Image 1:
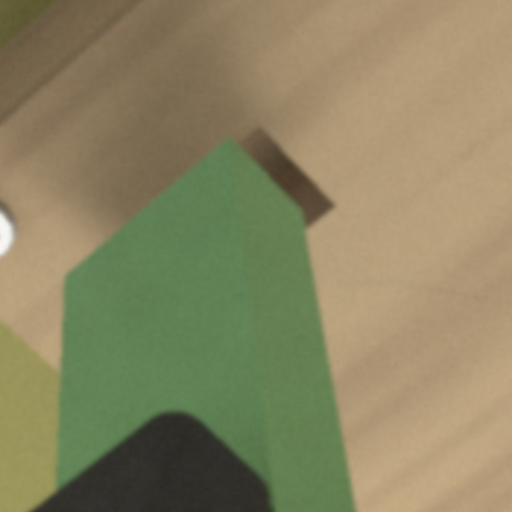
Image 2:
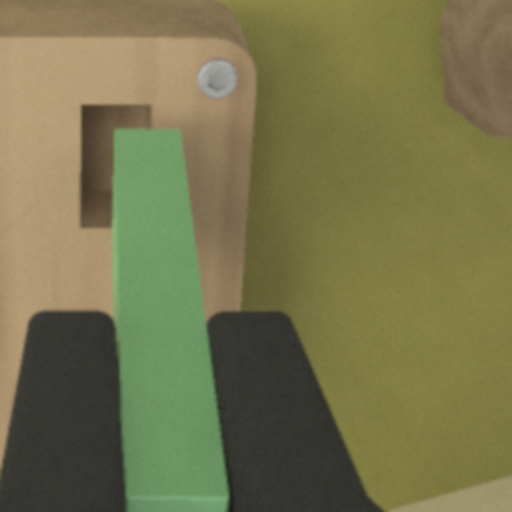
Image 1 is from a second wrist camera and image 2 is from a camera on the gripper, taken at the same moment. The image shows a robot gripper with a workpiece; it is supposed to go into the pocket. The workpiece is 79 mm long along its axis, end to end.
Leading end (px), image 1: (182, 242)
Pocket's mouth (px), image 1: (212, 235)
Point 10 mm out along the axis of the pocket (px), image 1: (214, 292)
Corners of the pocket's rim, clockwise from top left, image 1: (90, 263), (259, 125), (336, 205), (169, 338)
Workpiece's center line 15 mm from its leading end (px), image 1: (188, 333)
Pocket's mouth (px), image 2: (115, 168)
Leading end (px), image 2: (145, 189)
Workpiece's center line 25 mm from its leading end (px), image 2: (151, 277)
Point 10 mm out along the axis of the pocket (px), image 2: (117, 196)
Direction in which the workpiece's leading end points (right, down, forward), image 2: [0.02, -0.48, 0.88]
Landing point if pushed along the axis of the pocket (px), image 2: (143, 168)
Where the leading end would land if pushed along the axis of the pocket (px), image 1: (182, 203)
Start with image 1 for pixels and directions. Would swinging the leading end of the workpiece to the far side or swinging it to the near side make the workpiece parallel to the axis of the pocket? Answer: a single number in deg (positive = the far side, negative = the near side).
0
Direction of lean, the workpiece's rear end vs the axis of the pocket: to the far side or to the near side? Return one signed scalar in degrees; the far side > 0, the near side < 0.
0
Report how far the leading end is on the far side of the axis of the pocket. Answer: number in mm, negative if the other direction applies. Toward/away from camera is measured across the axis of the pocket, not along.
-3.1
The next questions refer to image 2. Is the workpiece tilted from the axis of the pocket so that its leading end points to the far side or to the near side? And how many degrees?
1° to the near side
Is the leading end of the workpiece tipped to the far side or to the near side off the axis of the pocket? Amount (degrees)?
1° to the near side
